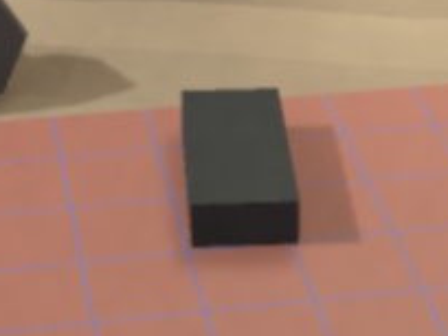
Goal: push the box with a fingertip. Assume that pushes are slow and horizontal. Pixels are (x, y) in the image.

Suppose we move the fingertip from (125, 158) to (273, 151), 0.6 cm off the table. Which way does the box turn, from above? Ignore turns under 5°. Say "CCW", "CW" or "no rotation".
CW
